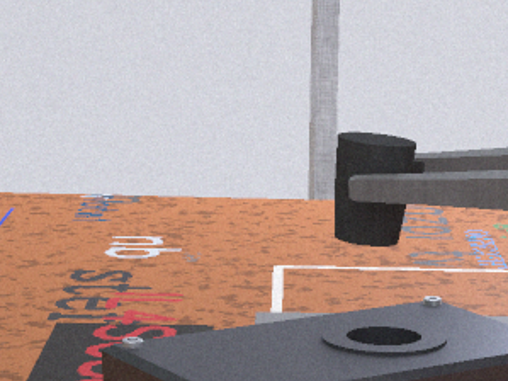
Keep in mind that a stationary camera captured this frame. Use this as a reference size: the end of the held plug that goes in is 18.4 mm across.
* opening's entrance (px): (383, 335)
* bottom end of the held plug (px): (366, 239)
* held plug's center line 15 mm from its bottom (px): (372, 179)
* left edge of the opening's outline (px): (346, 334)
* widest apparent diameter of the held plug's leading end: 64 px
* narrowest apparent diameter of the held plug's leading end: 13 px
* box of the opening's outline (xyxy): [346, 326, 421, 345]
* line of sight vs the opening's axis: 76 degrees
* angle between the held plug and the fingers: 83 degrees
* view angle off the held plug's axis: 79 degrees
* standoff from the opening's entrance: 24.3 mm
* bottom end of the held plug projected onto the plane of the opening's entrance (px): (364, 334)
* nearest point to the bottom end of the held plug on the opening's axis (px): (386, 240)
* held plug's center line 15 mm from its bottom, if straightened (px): (368, 179)

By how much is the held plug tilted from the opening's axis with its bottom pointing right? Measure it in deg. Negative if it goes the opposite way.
-4

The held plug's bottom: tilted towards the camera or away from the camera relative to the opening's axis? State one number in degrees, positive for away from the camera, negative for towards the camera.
0

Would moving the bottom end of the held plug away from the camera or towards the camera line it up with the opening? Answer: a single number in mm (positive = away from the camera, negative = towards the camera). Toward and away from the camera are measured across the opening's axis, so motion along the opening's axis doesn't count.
-0.8

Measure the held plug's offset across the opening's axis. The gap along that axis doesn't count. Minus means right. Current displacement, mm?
5.0 mm
